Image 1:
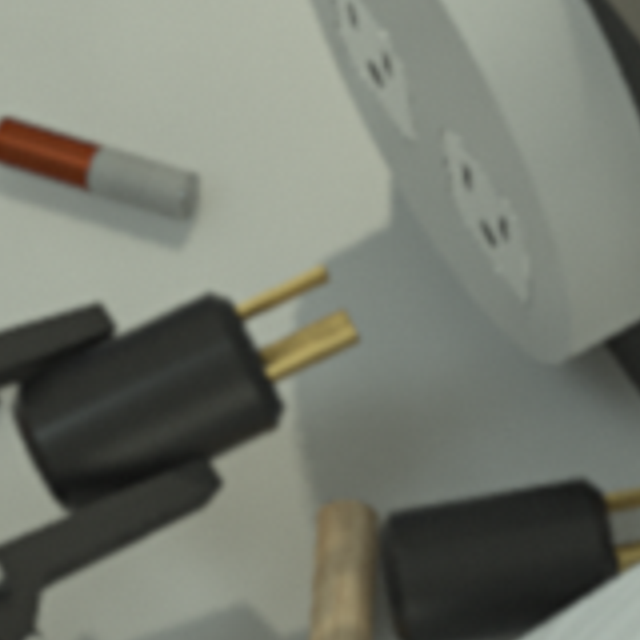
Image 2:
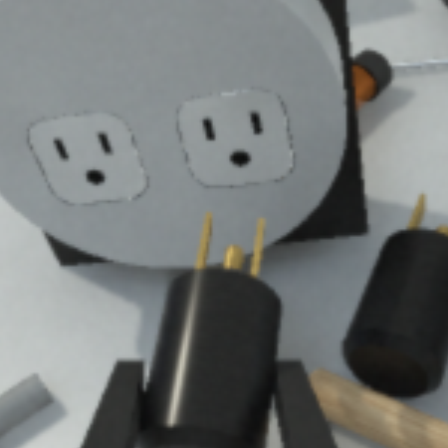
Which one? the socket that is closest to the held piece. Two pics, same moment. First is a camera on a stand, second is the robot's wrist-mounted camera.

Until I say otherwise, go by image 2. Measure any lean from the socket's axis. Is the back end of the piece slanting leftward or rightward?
It slants leftward.
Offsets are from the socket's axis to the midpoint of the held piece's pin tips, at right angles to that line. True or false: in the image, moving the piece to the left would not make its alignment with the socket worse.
True
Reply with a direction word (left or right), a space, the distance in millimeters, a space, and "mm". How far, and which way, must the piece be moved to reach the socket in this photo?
left 1 mm
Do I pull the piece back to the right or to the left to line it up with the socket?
left
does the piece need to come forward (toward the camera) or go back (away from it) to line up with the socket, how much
forward, 6 mm
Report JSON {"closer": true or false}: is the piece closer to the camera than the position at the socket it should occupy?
{"closer": false}
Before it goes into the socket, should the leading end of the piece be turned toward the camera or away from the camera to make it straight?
away
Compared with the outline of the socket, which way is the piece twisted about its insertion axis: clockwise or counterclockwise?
It's twisted clockwise.
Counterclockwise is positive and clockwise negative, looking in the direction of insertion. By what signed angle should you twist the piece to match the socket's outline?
+12°
